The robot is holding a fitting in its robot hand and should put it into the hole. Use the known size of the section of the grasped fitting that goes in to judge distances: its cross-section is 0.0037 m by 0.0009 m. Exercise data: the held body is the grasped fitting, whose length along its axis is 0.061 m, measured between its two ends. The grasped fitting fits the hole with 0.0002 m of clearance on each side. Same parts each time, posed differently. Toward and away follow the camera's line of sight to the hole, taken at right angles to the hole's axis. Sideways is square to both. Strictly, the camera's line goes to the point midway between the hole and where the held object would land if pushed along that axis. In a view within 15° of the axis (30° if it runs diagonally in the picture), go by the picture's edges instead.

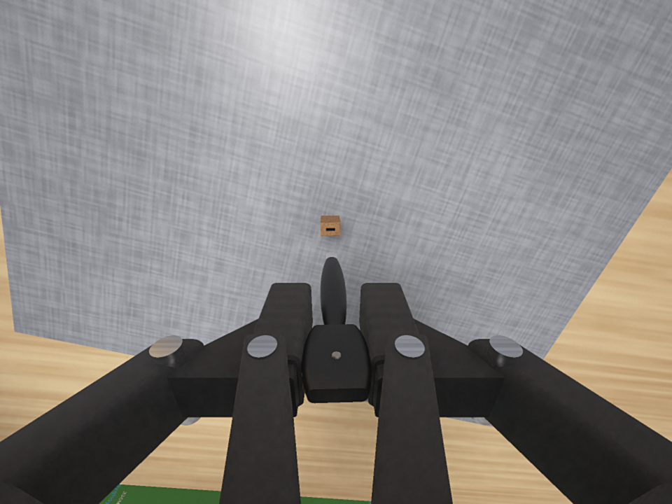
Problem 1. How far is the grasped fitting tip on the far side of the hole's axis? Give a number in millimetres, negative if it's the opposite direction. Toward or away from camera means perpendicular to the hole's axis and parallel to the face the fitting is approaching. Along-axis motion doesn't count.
1

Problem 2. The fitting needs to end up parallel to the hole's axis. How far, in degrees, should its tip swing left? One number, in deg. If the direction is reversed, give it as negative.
0.0

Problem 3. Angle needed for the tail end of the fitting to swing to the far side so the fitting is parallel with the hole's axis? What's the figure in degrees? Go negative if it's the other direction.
0.0

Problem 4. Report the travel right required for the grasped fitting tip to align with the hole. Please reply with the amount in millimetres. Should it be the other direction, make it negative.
0

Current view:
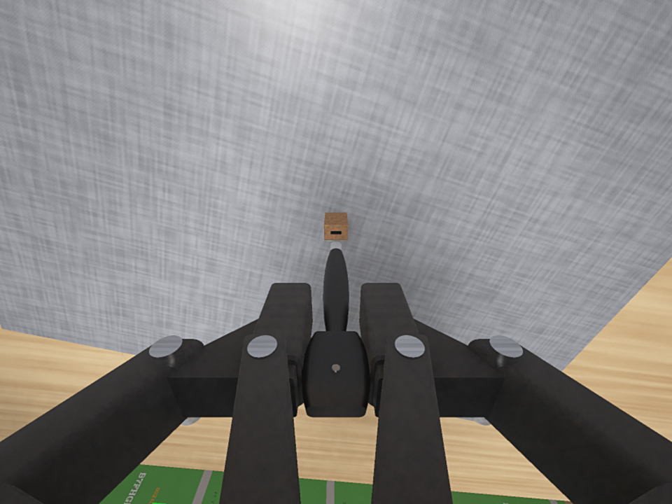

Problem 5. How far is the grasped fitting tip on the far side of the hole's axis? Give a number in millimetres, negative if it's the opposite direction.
0

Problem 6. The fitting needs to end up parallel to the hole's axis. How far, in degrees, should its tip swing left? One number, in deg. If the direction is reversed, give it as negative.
0.0

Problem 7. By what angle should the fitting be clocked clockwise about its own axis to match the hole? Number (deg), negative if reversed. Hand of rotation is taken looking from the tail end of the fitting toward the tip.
0.0

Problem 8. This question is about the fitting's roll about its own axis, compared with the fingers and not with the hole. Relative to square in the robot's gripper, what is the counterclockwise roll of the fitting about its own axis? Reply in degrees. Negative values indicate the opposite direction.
0.0

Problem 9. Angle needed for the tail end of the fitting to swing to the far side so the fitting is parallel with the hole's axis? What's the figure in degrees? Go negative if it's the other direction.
0.0

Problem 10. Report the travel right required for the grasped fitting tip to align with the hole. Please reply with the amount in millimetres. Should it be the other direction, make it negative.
0

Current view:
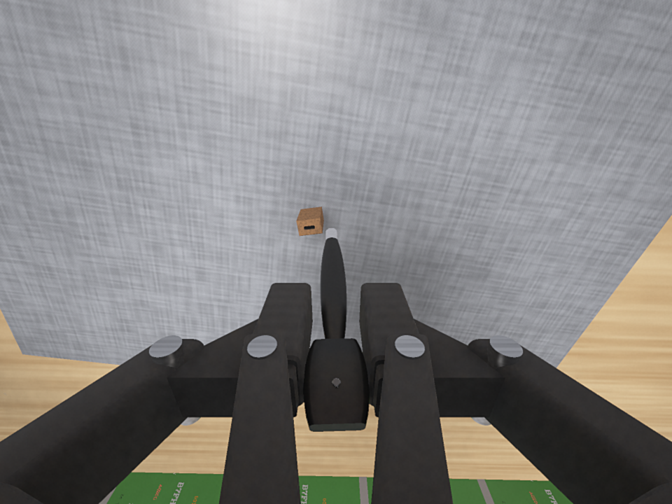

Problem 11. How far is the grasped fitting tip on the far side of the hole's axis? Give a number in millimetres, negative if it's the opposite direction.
-5

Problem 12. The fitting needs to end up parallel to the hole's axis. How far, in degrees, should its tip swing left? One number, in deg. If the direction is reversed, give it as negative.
-3.1

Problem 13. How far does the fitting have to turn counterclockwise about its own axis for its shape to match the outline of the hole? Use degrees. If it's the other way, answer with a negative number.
7.2

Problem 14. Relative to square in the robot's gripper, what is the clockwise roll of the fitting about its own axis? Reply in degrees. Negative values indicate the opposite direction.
0.1

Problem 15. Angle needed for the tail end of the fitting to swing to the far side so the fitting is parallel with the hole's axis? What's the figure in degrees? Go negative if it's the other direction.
-8.7

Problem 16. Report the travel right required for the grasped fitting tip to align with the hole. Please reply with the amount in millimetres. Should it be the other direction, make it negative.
-8

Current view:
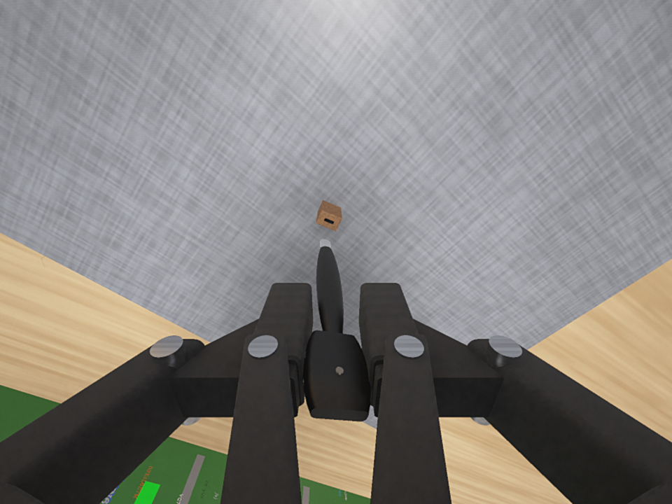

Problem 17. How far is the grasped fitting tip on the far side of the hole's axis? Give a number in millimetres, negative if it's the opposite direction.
-1

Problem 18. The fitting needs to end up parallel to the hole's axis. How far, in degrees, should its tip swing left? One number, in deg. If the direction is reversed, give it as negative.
-3.2

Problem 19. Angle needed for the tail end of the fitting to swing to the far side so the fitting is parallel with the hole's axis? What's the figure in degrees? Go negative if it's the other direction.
-1.2

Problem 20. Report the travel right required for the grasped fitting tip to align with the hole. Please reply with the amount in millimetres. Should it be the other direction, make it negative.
1

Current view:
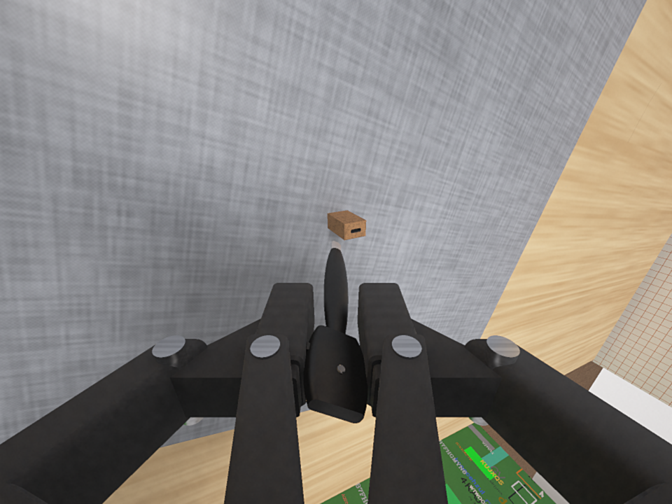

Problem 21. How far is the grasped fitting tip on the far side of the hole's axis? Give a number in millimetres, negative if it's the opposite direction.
-6

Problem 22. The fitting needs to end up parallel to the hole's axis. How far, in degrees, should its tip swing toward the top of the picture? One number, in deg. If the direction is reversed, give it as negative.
-17.8

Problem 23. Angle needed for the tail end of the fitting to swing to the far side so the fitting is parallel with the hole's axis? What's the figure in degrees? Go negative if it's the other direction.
20.2

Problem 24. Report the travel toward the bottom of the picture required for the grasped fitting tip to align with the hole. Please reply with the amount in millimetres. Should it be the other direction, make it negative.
-8

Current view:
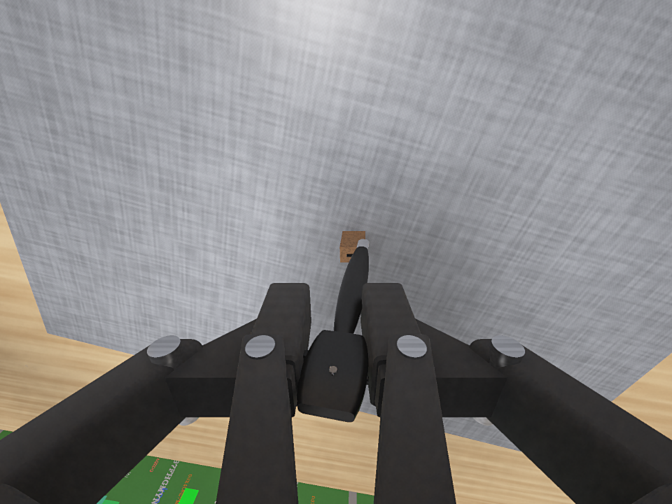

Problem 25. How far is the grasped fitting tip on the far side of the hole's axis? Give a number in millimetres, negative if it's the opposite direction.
-6

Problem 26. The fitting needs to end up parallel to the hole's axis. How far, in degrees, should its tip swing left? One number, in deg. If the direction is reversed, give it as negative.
5.5

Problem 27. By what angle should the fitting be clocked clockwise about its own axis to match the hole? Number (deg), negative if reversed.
-2.1

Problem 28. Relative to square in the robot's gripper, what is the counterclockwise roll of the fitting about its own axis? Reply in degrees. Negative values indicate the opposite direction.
0.2

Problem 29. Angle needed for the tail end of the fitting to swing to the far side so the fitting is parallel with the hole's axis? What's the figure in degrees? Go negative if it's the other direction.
-1.1

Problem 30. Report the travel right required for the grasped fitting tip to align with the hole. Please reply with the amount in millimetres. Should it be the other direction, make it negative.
-4

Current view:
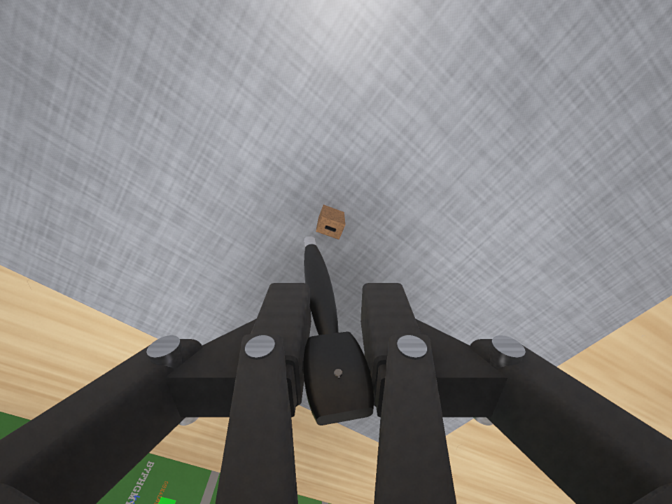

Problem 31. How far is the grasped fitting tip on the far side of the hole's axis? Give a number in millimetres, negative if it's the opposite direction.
2

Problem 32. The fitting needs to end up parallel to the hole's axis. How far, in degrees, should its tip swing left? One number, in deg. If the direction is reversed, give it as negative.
-10.7

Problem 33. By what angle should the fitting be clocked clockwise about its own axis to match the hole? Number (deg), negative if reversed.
20.9

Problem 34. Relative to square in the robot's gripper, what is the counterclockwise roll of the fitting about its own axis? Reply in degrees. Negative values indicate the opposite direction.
-0.4

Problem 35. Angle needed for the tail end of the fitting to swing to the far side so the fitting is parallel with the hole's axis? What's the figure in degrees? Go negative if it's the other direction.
-2.3

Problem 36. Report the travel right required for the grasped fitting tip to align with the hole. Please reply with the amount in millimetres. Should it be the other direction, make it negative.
7

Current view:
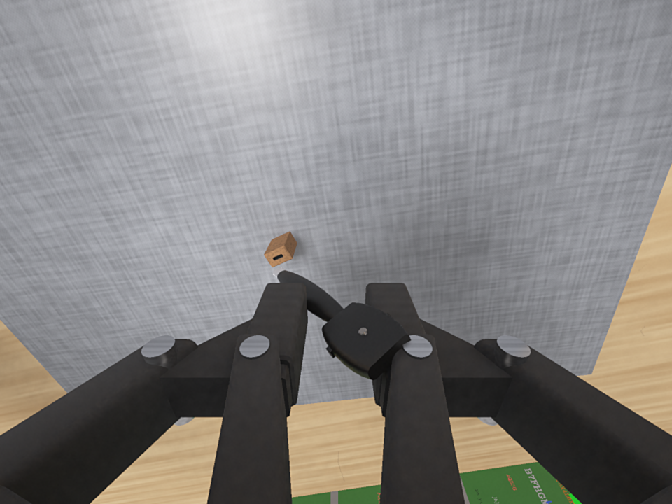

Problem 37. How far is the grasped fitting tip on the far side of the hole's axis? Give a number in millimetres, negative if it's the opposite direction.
-1

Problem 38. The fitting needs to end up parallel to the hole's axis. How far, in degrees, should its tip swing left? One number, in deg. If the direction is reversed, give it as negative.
-19.8

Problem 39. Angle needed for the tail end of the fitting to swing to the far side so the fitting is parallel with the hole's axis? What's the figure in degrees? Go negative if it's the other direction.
26.3

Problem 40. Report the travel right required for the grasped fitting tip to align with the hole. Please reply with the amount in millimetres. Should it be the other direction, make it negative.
-1
